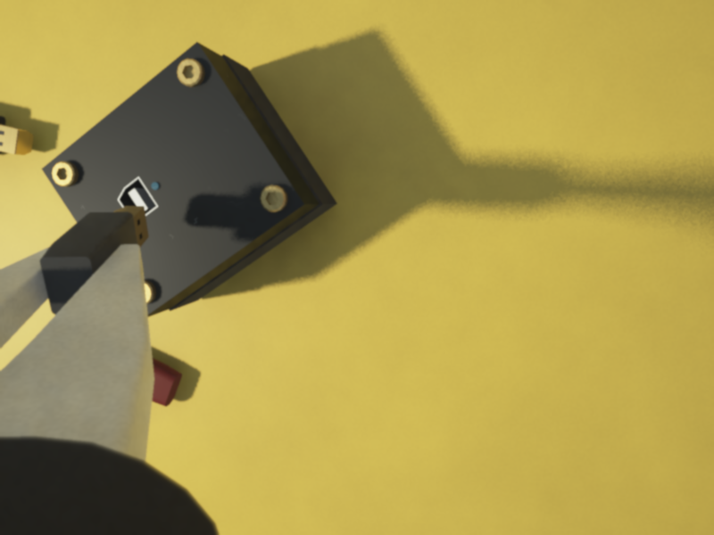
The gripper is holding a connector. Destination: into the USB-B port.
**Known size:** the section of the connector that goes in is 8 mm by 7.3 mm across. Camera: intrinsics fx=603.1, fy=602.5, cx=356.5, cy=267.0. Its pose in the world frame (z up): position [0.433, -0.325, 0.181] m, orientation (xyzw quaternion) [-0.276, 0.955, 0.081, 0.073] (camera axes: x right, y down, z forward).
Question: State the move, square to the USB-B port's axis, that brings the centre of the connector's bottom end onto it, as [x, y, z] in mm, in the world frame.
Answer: [6.7, -1.7, 0.0]
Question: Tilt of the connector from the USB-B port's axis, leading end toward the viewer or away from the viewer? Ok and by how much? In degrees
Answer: away, 11.6 deg
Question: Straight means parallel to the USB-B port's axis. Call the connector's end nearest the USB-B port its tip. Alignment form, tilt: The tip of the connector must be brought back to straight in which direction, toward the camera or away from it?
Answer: The tip must be brought back 11.6° toward the camera.
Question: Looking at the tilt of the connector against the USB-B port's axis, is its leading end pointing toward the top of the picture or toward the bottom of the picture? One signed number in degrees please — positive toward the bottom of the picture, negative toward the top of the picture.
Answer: -17.6
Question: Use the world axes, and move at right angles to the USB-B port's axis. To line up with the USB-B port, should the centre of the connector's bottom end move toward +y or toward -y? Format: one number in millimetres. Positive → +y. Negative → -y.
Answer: -1.7
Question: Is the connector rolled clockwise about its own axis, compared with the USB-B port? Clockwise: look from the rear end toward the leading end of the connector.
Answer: yes
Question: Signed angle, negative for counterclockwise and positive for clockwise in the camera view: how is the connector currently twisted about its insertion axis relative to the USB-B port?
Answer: 35.4°
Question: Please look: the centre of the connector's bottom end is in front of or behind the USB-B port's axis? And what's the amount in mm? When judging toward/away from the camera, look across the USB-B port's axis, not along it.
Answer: in front, 4.6 mm
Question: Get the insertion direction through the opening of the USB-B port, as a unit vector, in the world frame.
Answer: [0.00, 0.00, -1.00]
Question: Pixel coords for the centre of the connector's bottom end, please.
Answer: (131, 221)
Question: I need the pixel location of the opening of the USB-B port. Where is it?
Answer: (136, 200)
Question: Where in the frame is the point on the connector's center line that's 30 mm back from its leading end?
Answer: (84, 271)
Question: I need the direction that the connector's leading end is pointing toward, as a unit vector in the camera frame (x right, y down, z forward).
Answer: [-0.03, -0.40, 0.91]
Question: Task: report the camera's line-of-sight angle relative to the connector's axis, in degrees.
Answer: 26.7 deg
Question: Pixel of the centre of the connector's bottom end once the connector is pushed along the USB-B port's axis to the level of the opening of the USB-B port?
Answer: (154, 219)
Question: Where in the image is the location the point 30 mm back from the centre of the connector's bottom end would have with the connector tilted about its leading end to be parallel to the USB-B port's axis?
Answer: (47, 227)
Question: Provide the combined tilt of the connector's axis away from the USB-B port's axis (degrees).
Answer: 21.0 deg
